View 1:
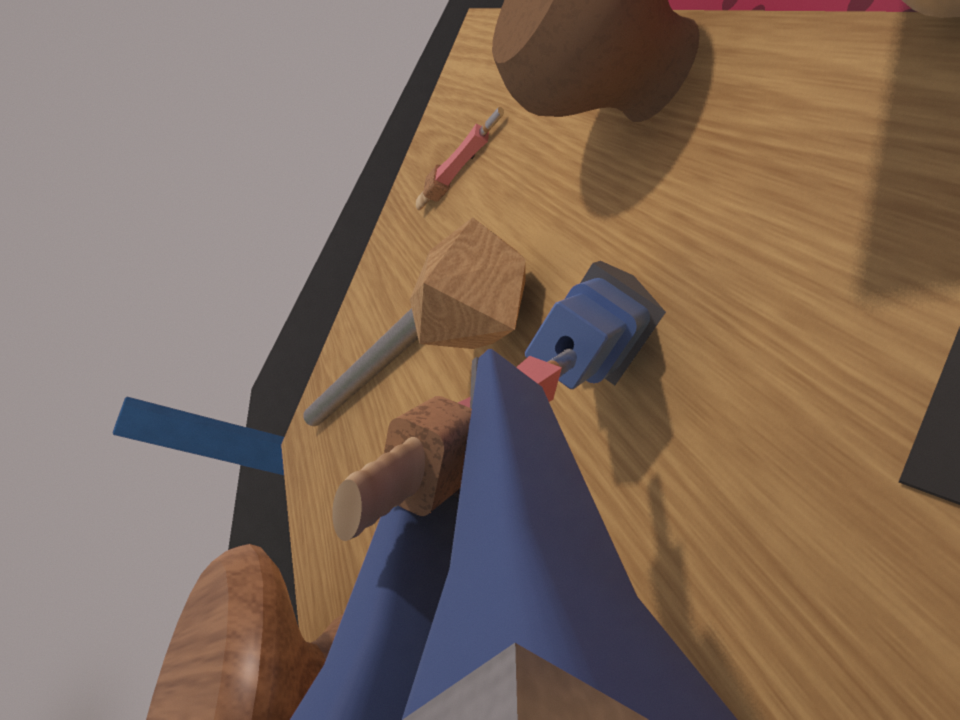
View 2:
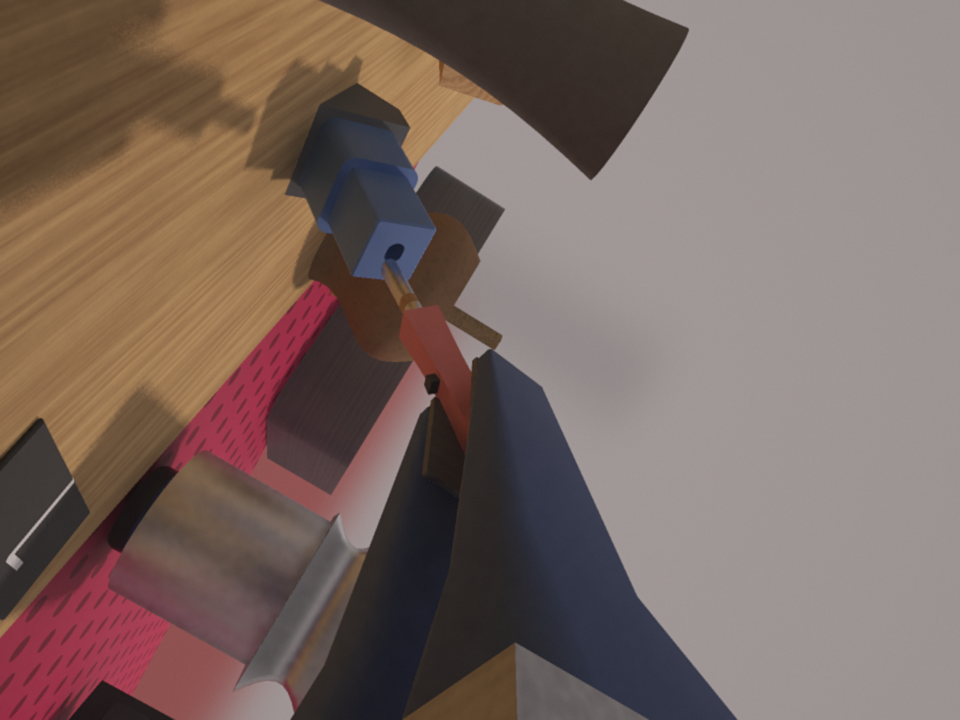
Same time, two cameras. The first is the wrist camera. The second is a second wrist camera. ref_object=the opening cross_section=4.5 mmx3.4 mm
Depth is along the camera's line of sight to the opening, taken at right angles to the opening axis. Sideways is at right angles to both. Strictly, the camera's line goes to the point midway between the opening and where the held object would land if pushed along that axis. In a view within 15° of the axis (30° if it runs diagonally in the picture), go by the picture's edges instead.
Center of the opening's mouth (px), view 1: (564, 346)
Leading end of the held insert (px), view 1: (569, 358)
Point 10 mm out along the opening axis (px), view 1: (546, 356)
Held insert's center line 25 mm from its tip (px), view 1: (515, 395)
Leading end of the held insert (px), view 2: (388, 267)
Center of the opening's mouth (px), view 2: (394, 253)
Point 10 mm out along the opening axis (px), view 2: (413, 291)
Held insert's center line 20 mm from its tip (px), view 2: (432, 346)
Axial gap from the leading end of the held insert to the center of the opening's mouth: 4.2 mm
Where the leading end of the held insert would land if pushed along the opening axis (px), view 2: (380, 251)
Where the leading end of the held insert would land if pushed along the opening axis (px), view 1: (576, 354)
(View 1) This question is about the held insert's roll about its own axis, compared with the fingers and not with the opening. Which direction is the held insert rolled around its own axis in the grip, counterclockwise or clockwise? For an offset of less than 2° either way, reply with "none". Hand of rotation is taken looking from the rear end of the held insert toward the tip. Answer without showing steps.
Counterclockwise
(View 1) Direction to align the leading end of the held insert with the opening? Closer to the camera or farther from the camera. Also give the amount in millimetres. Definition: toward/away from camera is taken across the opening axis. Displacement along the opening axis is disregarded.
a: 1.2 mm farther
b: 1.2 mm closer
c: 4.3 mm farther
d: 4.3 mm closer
a
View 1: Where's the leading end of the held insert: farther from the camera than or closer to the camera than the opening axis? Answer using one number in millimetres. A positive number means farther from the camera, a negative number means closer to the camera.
-1.2
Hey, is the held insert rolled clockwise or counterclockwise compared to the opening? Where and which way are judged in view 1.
Counterclockwise
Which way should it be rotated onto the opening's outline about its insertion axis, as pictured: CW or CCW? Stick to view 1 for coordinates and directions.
CW
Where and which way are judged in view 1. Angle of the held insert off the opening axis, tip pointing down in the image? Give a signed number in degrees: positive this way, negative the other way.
-1
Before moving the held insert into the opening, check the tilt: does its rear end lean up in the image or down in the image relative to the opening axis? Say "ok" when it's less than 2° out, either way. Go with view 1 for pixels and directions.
ok
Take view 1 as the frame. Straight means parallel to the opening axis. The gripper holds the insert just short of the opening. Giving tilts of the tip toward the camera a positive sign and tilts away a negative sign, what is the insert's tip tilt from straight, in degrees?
+3°
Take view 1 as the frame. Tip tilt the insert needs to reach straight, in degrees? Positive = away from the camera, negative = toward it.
+3°
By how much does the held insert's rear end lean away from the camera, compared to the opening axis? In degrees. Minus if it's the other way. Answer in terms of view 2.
-2
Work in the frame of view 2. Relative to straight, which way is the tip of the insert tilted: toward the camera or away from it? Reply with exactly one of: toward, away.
away
